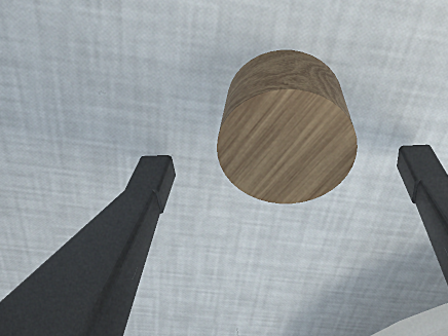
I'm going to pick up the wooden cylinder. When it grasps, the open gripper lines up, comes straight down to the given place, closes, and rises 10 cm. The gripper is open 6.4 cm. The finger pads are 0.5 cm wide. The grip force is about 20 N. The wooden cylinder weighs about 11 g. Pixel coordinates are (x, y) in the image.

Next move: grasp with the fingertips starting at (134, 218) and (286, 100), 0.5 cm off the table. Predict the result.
A finger hits the wooden cylinder on the way in.
